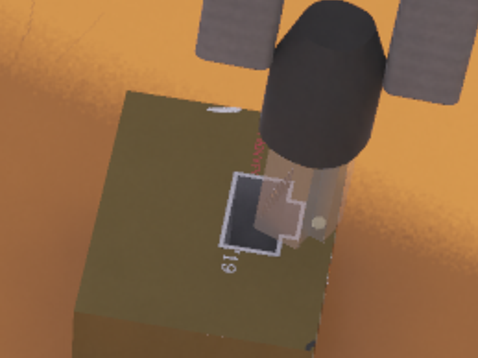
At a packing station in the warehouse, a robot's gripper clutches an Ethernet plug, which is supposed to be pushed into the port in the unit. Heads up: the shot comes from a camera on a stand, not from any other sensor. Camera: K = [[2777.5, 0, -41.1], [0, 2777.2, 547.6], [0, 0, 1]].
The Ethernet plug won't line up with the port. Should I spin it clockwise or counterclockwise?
Spin it 22.4° counterclockwise.
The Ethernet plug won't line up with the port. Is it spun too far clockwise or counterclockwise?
It's spun 22.4° too far clockwise.
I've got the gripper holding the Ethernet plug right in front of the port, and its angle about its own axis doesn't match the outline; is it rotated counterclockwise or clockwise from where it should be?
It's rotated 22.4° clockwise from where it should be.
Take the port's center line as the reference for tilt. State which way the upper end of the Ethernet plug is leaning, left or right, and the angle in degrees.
Right, 2.7 degrees
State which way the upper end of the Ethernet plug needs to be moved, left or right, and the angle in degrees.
Left, 2.7 degrees
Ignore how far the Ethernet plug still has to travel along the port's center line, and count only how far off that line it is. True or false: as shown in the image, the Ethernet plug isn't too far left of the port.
True
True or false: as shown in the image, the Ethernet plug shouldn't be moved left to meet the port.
False
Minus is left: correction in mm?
-5.3 mm
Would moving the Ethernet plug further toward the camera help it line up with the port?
No
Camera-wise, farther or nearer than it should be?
Nearer
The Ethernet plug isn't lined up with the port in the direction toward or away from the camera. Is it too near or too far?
Too near
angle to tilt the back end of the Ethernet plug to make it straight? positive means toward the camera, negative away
+8.1°
